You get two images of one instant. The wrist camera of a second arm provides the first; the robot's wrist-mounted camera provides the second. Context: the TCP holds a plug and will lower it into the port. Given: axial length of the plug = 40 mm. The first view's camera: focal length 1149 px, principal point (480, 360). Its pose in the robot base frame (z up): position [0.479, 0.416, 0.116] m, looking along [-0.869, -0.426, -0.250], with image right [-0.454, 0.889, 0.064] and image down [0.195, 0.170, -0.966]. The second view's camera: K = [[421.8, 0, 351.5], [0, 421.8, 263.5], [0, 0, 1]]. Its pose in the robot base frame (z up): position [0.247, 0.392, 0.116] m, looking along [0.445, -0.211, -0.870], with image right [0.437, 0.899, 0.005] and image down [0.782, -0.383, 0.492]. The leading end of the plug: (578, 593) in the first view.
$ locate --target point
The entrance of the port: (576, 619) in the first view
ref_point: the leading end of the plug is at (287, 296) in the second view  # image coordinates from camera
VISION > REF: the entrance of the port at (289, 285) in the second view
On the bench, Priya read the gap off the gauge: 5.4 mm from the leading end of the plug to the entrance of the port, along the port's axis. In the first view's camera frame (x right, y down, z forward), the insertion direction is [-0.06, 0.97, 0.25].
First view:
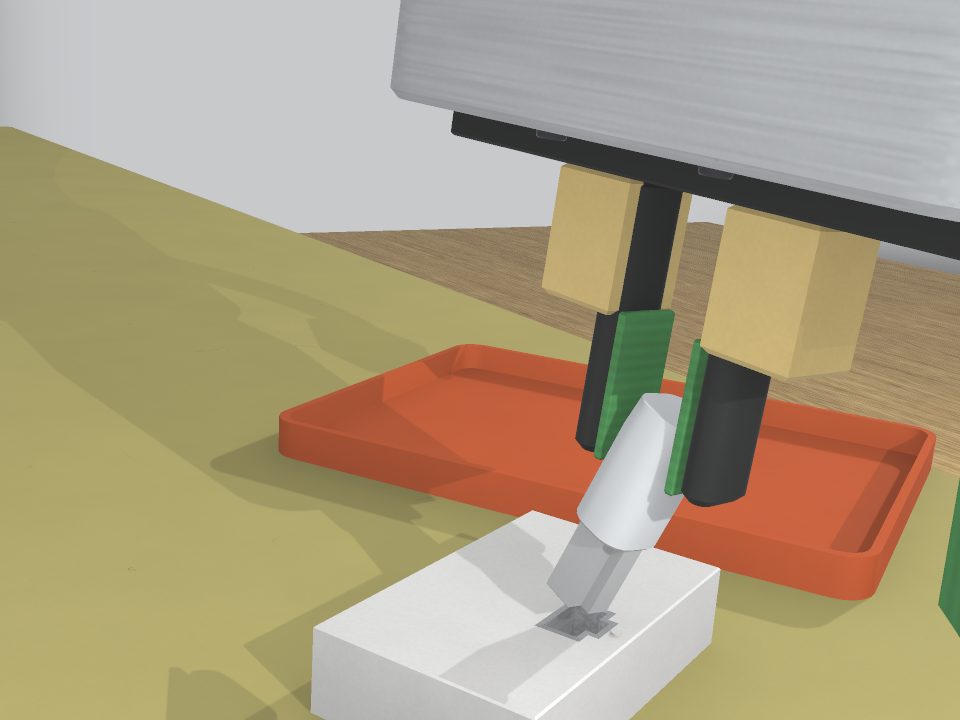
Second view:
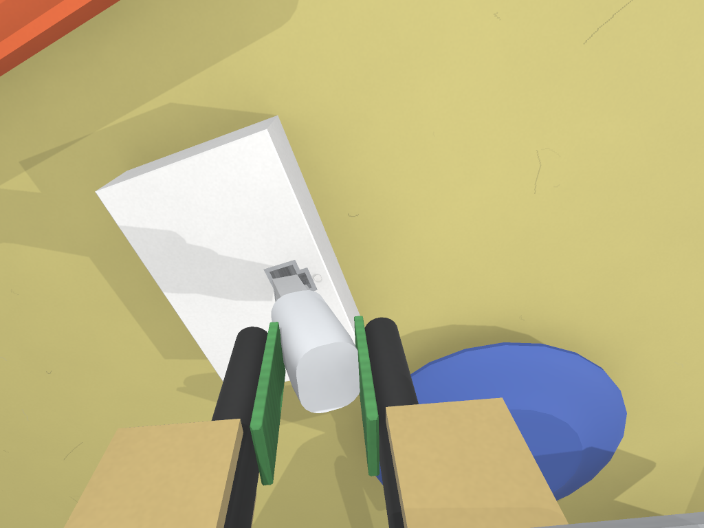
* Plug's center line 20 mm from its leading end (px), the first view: (627, 506)
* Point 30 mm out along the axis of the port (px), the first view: (590, 466)
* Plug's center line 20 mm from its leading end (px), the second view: (304, 329)
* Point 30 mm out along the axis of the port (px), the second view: (272, 360)
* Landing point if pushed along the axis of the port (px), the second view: (289, 285)
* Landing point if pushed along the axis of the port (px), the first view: (575, 619)
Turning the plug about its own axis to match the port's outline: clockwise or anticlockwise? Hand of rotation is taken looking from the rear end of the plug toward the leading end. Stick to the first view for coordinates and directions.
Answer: Anticlockwise
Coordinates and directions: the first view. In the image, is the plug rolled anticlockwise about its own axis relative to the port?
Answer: No
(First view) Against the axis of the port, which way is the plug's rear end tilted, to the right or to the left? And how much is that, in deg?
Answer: 21 deg right
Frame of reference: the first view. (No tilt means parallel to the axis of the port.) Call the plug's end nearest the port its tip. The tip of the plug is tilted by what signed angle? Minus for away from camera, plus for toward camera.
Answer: -7°
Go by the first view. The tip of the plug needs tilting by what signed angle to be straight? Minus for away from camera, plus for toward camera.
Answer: +7°
